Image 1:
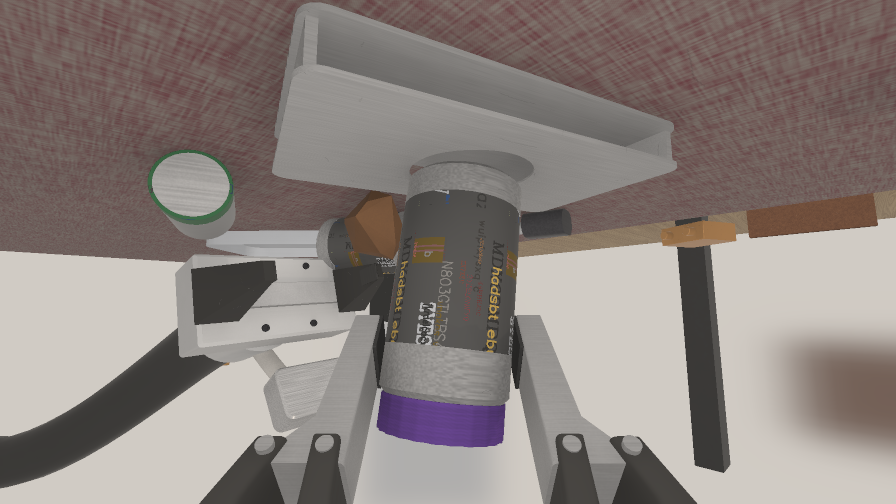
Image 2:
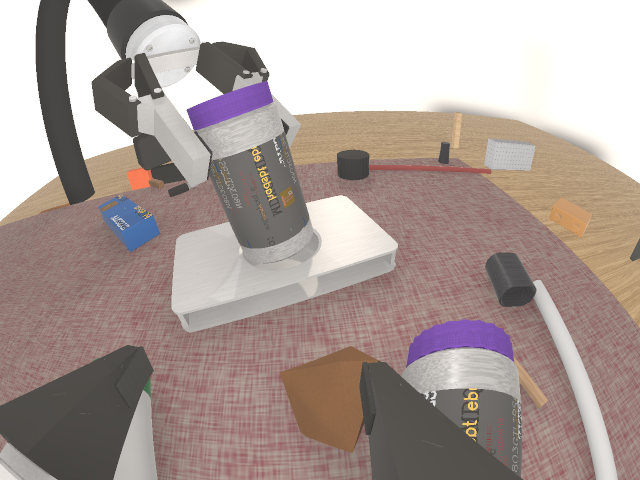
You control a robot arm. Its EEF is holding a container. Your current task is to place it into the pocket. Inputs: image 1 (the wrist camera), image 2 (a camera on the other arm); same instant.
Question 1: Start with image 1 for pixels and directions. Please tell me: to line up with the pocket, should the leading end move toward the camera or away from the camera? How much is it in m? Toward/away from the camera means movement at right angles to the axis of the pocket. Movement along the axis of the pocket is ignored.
toward, 0.0022 m
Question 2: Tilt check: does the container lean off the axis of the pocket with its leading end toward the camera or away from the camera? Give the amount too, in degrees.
away, 8 degrees
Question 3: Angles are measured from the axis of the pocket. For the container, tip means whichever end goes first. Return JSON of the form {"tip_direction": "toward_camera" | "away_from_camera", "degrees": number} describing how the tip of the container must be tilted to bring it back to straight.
{"tip_direction": "toward_camera", "degrees": 8}
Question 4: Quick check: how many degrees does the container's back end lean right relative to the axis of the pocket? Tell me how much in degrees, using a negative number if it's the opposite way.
-6
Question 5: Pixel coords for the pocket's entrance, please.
[471, 175]
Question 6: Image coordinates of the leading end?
[464, 186]
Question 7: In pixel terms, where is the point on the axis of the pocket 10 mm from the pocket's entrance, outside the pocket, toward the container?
[471, 199]
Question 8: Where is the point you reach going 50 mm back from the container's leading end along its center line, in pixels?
[452, 304]
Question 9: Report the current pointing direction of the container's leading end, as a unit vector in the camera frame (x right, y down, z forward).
[0.11, -0.96, 0.27]
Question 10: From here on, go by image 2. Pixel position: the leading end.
[278, 241]
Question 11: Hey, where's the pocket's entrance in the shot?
[280, 243]
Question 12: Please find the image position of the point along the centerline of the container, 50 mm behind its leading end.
[252, 170]
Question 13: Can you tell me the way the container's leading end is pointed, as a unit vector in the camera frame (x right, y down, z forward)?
[0.23, 0.81, 0.55]
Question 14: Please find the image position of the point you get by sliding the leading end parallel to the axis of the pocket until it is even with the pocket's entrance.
[279, 246]
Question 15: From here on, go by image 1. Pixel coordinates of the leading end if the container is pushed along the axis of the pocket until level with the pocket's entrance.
[464, 177]
